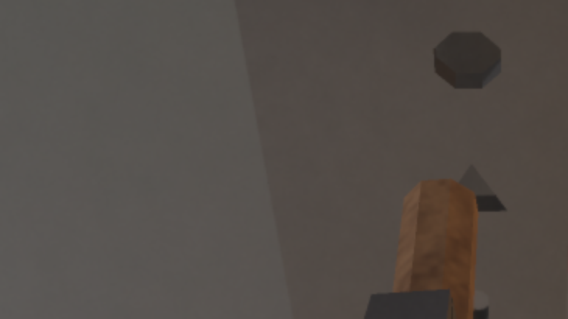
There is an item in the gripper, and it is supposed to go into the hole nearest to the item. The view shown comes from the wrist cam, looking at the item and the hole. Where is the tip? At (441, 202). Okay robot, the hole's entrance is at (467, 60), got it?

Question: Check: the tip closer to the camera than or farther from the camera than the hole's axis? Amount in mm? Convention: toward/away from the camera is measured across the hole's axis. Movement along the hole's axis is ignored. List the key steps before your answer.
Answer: Tip at (441, 202), hole at (467, 60)
Gap along the axis ≈ 23.6 mm
Pushed straight in, it lands at (451, 86)
Its miss has a component of 27.5 px farther from the camera
Scale that way ≈ 6.58 px/mm
Offset = 27.5 / 6.58 = 4.2 mm
Answer: farther, 4.2 mm
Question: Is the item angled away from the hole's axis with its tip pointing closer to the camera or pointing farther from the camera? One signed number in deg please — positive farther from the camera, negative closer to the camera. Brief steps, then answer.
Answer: If it were straight, the item would be seen about 40° from end-on
It's seen about 43° from end-on
Its back end leans 43 - 40 = 3° farther from the camera, so its tip points closer to the camera
Answer: -3
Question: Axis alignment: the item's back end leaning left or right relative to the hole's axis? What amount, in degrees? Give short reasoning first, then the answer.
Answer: Tip at (441, 202)
10 mm back along its center line: (436, 266)
If it were straight, that would be at (436, 262)
The difference has a component of 0.1 px left
At about 9.39 px/mm, that's 0.1 / 9.39 = 0.0 mm
Its back end leans asin(0.0 / 10) = 0° that way
Answer: 0°
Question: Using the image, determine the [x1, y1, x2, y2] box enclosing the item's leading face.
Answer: [410, 179, 473, 225]
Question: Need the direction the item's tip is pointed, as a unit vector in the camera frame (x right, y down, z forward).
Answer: [0.00, -0.69, 0.73]
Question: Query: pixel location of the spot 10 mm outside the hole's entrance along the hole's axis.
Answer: (464, 105)
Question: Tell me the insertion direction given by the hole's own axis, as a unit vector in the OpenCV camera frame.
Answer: [-0.01, -0.64, 0.77]
